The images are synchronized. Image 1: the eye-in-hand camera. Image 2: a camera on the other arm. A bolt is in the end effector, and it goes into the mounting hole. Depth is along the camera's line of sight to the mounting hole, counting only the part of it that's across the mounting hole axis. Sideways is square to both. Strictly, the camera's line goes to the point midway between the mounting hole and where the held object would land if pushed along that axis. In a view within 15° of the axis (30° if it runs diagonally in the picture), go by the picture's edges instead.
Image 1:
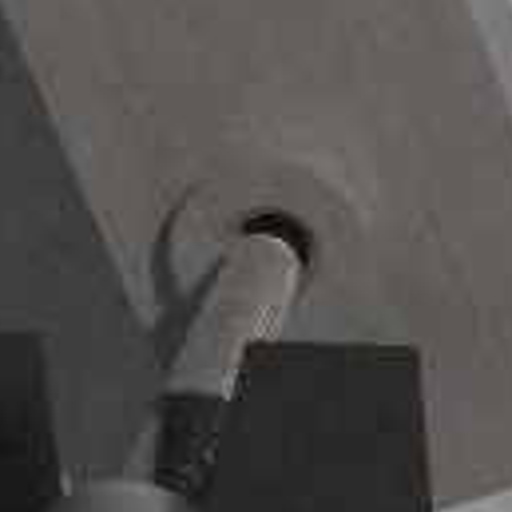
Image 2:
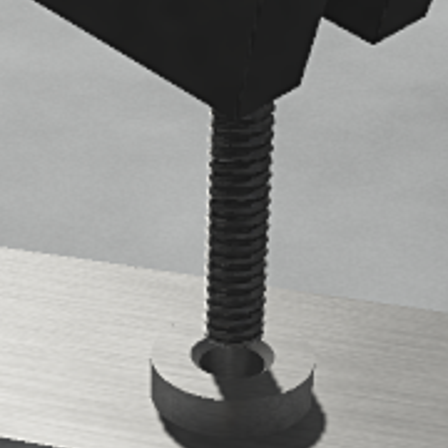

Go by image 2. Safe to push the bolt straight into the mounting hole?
Yes. It's lined up and straight, so slide it straight in.
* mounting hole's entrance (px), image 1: (268, 255)
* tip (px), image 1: (263, 267)
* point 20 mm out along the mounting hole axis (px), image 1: (215, 377)
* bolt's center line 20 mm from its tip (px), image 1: (208, 394)
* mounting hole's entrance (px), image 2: (232, 355)
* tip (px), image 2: (233, 334)
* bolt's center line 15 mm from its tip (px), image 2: (238, 194)
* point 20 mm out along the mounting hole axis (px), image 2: (239, 168)
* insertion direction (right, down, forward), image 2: [0.01, 0.86, 0.51]
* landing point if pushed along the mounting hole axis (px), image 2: (232, 355)
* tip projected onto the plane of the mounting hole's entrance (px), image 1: (268, 255)
